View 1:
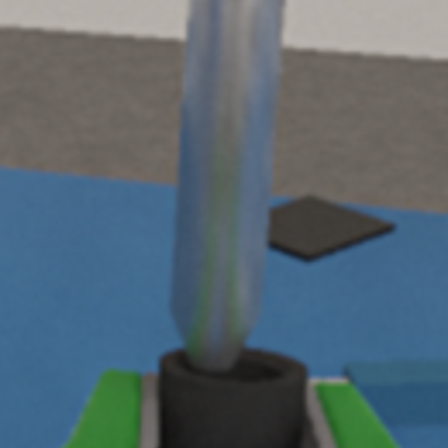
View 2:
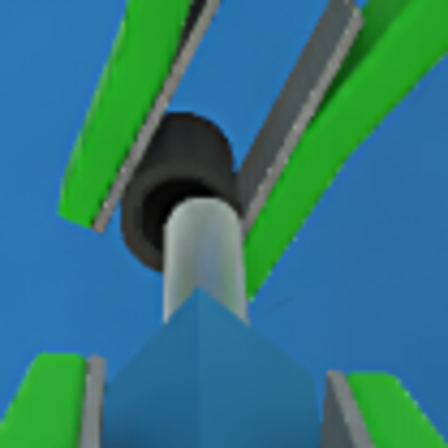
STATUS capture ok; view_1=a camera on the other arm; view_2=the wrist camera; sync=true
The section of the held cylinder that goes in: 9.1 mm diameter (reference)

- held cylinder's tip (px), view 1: [210, 365]
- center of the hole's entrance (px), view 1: [233, 364]
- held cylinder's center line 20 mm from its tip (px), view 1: [225, 164]
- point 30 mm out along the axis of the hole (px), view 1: [255, 60]
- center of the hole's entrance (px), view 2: [180, 219]
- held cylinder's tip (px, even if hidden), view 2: [203, 216]
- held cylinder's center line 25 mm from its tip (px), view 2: [205, 297]
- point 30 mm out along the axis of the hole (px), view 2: [184, 310]
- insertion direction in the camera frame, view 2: [0.07, -0.38, 0.92]
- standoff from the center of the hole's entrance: 0.2 mm
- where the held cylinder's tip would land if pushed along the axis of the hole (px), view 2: [203, 216]
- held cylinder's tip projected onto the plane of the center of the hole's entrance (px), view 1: [210, 367]

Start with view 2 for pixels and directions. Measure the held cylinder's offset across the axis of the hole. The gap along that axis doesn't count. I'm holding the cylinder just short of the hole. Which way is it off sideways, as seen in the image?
Right.

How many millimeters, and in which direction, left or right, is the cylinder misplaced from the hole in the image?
2.8 mm, right

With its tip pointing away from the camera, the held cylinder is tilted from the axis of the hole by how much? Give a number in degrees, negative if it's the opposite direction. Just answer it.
-2
